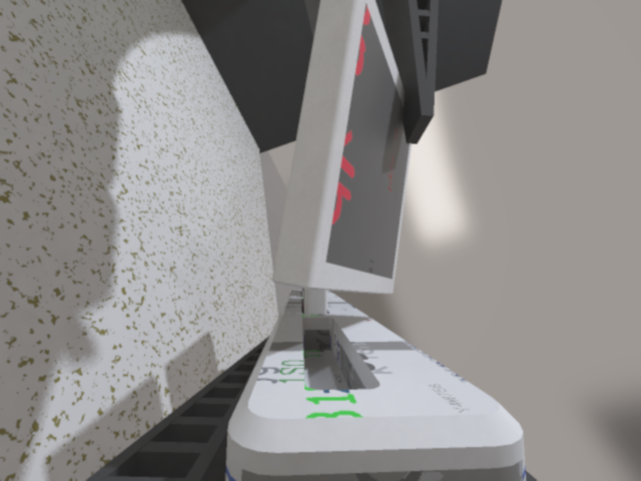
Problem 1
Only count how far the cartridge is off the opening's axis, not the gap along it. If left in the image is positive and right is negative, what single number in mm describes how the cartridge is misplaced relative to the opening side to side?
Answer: -6.2 mm
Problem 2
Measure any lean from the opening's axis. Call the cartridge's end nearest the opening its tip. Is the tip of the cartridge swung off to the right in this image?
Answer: No.
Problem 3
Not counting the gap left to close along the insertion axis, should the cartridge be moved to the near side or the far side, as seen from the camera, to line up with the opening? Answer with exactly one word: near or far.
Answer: near
